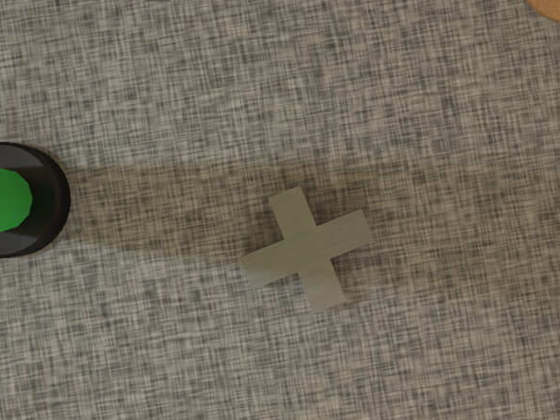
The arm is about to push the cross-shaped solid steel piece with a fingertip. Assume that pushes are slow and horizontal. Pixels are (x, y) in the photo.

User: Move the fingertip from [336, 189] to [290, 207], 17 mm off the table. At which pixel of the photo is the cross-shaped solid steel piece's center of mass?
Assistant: [306, 247]

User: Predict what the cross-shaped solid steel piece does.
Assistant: It slides, and turns counterclockwise by about 20° (seen from above).
